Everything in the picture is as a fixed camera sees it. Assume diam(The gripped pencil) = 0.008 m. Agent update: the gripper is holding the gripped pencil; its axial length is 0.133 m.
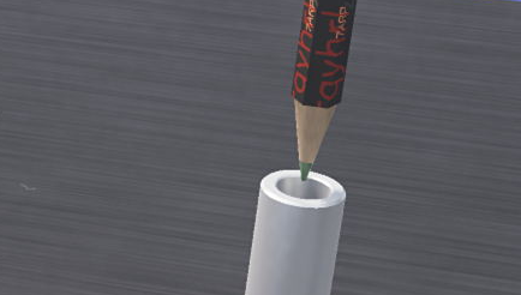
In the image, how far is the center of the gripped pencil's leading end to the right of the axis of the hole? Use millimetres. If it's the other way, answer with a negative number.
-0.2
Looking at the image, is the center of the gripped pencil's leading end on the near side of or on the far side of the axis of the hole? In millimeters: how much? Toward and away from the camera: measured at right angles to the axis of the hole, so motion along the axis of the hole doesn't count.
0.1 mm to the far side
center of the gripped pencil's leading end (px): (303, 180)
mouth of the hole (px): (303, 186)
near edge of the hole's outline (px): (302, 198)
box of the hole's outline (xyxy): [276, 175, 331, 198]
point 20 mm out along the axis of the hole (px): (321, 71)
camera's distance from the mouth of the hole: 30.7 cm
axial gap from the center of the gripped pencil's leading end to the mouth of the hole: 1.1 mm
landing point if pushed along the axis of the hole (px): (302, 186)
